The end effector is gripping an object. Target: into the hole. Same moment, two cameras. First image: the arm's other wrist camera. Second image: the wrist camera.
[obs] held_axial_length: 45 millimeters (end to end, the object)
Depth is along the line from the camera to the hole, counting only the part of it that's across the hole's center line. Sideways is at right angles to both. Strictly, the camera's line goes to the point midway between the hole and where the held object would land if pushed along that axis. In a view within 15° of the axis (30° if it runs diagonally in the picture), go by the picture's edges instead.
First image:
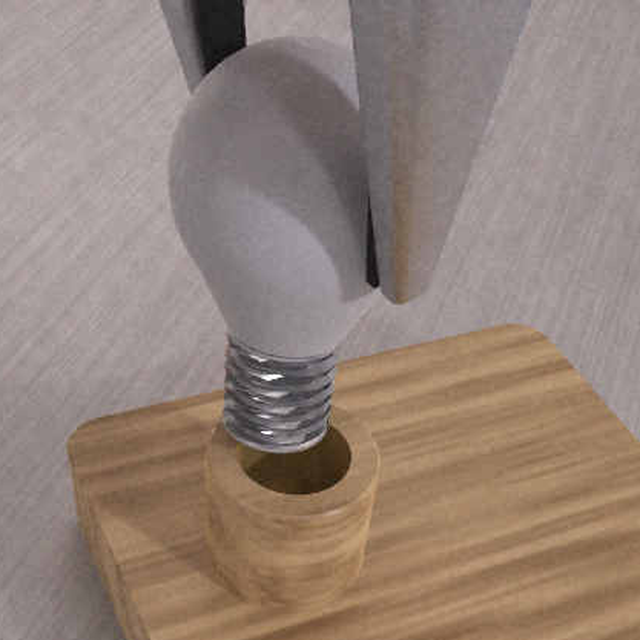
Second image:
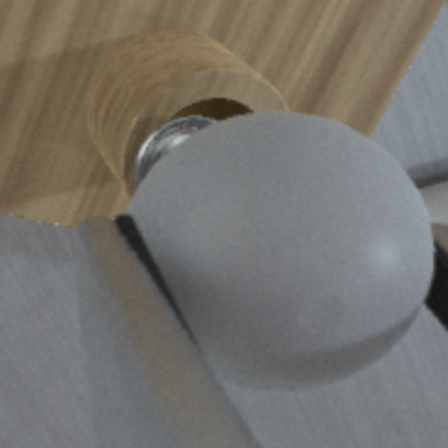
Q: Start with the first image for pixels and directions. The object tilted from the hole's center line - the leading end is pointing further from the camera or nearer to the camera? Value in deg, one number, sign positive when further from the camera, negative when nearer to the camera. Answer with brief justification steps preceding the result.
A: If it were straight, the object would be seen about 47° from end-on
It's seen about 56° from end-on
Its tail end leans 56 - 47 = 9° further from the camera, so its leading end points nearer to the camera
Final answer: -9
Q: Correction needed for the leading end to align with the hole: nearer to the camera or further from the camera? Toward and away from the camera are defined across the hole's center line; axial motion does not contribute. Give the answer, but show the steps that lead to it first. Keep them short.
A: The first image: leading end at [274, 424], hole at [294, 452]
The second image: leading end at [187, 165], hole at [206, 151]
Let g be the gap along the axis, d the offset away from the first image's camera, and s the offset to the right in the first image
s ≈ -2.8 mm
In the first image it looks 3.4 mm out along the axis: 0.72 g + 0.7 d + 0.01 s = 3.4
In the second image it looks -0.2 mm out along the axis: 0.52 g - 0.85 d - 0.05 s = -0.2
Solving: g = 2.7 mm, d = 2.1 mm
Final answer: Nearer
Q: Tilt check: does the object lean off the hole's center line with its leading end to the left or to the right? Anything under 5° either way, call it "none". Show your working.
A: Leading end at [274, 424]
30 mm back along its center line: [299, 193]
If it were straight, that would be at [290, 213]
The difference has a component of 7.4 px to the right
At about 9.36 px/mm, that's 7.4 / 9.36 = 0.8 mm
Its tail end leans asin(0.8 / 30) = 2° that way, so its leading end points to the left
Final answer: none
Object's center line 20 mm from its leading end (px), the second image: [233, 216]
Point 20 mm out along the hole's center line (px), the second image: [269, 219]
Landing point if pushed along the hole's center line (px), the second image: [180, 157]
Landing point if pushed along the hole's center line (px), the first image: [273, 439]
